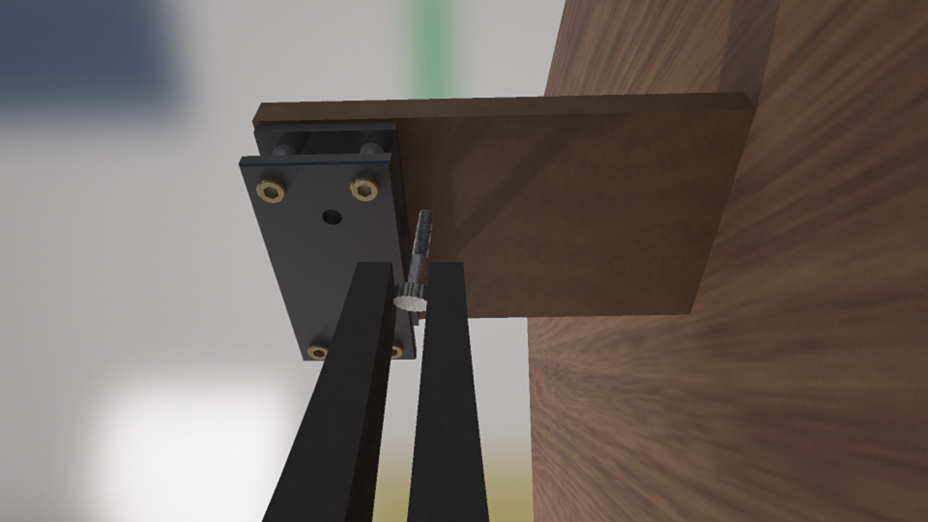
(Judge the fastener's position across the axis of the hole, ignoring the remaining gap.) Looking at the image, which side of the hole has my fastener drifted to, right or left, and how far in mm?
Right, 19 mm
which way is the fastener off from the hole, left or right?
right
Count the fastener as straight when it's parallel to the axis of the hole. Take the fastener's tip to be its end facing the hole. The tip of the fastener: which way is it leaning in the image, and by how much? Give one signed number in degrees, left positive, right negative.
-2°
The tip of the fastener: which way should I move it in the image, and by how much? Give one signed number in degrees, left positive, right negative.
2°
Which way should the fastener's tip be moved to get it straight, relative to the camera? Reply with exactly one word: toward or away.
away
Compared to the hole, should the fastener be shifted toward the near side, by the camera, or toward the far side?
Toward the far side, 9 mm.
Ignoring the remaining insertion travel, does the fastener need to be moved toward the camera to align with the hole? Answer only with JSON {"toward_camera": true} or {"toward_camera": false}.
{"toward_camera": false}
